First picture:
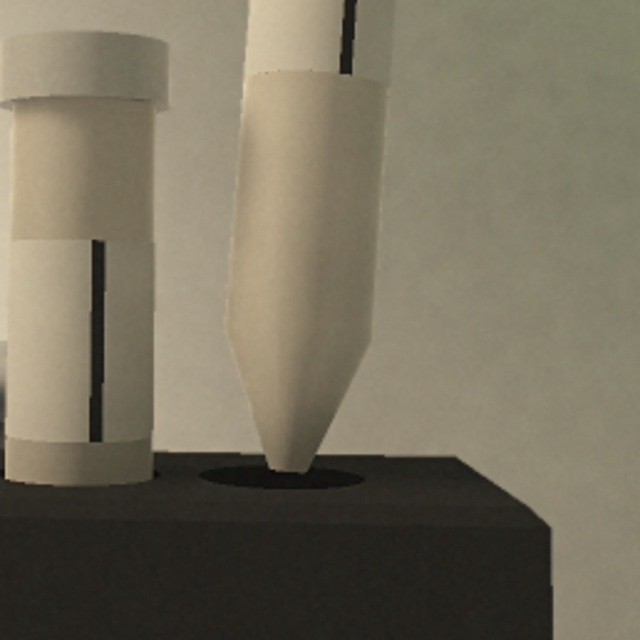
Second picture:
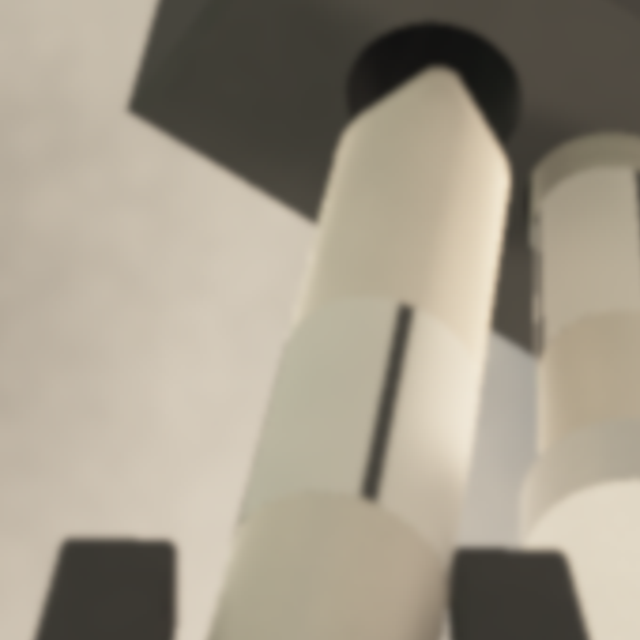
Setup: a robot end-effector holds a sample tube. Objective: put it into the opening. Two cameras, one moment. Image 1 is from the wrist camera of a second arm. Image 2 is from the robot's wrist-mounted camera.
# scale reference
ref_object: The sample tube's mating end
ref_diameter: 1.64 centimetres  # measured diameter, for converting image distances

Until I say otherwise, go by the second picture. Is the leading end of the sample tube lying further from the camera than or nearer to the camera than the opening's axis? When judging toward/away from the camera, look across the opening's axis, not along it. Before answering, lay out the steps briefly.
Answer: The second picture: tip at (439, 86), opening at (433, 97)
The first picture: tip at (288, 470), opening at (280, 476)
Let g be the gap along the axis, d the offset away from the second picture's camera, and s the offset to the right in the second picture
s ≈ 0.6 mm
In the second picture it looks -1.2 mm out along the axis: 0.56 g + 0.83 d = -1.2
In the first picture it looks 0.7 mm out along the axis: 0.99 g + 0.11 d - 0.08 s = 0.7
Solving: g = 1.0 mm, d = -2.1 mm
Answer: Nearer
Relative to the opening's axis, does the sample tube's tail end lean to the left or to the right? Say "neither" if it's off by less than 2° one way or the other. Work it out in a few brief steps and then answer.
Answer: Tip at (439, 86)
50 mm back along its center line: (366, 438)
If it were straight, that would be at (423, 443)
The difference has a component of 56.8 px to the left
At about 12.56 px/mm, that's 56.8 / 12.56 = 4.5 mm
Its tail end leans asin(4.5 / 50) = 5° that way, so its tip points to the right
Answer: Left
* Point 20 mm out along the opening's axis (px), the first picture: (281, 296)
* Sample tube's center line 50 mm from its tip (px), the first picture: (320, 26)
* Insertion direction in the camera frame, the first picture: [-0.01, 1.00, -0.09]
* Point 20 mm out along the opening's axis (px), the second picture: (427, 220)
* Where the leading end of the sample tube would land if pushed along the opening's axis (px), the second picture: (440, 80)
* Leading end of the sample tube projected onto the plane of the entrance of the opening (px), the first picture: (288, 479)
